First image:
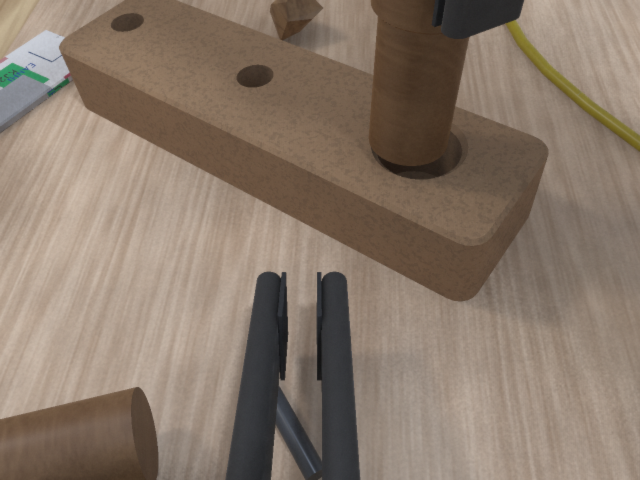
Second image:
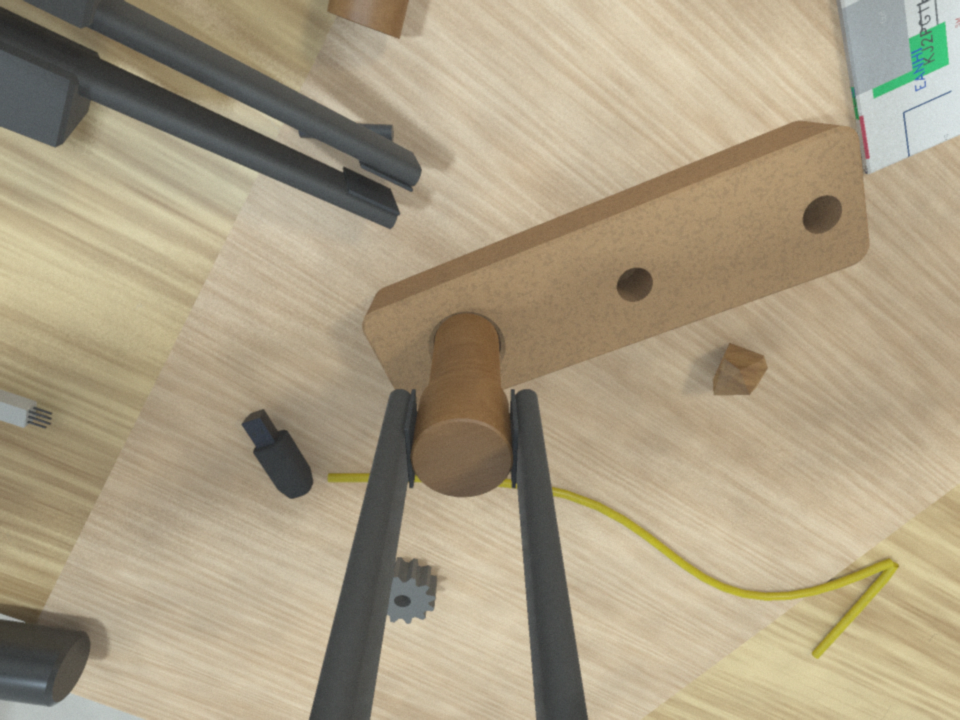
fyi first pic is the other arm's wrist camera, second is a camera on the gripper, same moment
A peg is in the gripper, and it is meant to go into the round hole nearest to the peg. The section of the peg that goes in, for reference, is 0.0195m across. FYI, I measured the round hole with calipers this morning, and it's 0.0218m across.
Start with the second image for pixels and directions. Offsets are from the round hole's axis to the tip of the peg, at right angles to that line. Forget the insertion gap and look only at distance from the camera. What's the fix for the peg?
Move it away from the camera.
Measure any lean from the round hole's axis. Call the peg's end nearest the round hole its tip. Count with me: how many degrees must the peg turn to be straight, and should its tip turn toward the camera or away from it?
4 degrees, away from the camera.
